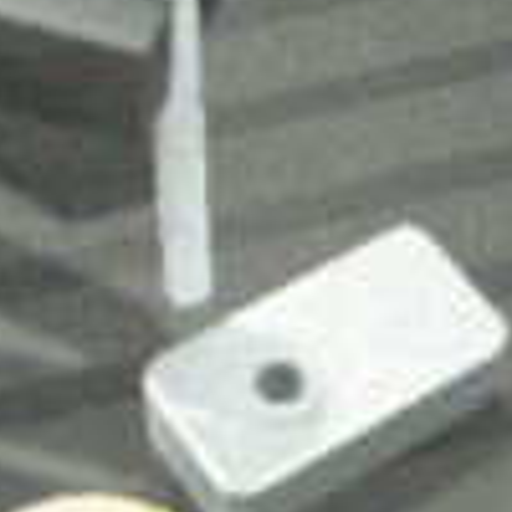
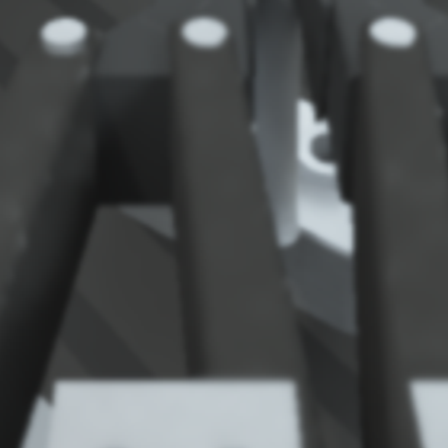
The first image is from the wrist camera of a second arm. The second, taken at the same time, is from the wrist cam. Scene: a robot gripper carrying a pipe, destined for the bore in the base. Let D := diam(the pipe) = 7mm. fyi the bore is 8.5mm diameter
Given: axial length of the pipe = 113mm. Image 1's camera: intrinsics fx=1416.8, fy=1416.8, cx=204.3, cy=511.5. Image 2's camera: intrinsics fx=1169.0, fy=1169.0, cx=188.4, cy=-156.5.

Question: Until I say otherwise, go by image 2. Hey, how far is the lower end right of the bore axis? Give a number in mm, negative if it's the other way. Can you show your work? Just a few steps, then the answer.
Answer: Lower end at (278, 228), bore at (332, 148)
Gap along the axis ≈ 1.0 mm
Pushed straight in, it lands at (278, 233)
Its miss has a component of 50.0 px left
Scale that way ≈ 5.9 px/mm
Offset = 50.0 / 5.9 = 8.5 mm
=> -8.5
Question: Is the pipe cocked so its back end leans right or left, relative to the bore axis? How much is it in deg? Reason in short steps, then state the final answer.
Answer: Lower end at (278, 228)
30 mm back along its center line: (275, 90)
If it were straight, that would be at (282, 82)
The difference has a component of 6.5 px left
At about 6.68 px/mm, that's 6.5 / 6.68 = 1.0 mm
Its back end leans asin(1.0 / 30) = 2° that way, so its lower end points right
=> left, 2°
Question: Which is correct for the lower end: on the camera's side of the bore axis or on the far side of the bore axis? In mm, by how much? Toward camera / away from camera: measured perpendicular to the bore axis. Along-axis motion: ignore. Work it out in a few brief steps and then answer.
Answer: Image 2: lower end at (278, 228), bore at (332, 148)
Image 1: lower end at (188, 288), bore at (280, 382)
Let g be the gap along the axis, d the offset away from image 2's camera, and s the offset to the right in image 2
s ≈ -8.5 mm
In image 2 it looks -13.4 mm out along the axis: 0.74 g + 0.67 d + 0.02 s = -13.4
In image 1 it looks -16.3 mm across the axis (right is positive): 0.93 d - 0.37 s = -16.3
Solving: g = 1.1 mm, d = -20.9 mm
=> camera's side, 20.9 mm
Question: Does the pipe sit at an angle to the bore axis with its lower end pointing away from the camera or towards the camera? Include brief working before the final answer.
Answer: Lower end at (278, 228)
30 mm back along its center line: (275, 90)
If it were straight, that would be at (282, 82)
The difference has a component of 8.3 px towards the camera
At about 4.3 px/mm, that's 8.3 / 4.3 = 1.9 mm
Its back end leans asin(1.9 / 30) = 4° that way, so its lower end points away from the camera
=> away
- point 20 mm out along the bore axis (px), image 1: (287, 308)
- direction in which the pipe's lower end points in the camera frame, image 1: [0.04, 0.51, 0.86]
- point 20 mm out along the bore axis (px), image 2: (337, 58)
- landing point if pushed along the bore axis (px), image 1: (188, 292)
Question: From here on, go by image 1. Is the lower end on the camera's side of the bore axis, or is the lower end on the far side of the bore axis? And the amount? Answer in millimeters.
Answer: far side, 16.7 mm
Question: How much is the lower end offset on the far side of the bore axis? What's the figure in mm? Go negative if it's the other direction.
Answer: 16.7
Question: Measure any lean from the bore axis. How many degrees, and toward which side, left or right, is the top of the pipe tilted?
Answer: 3 degrees, left
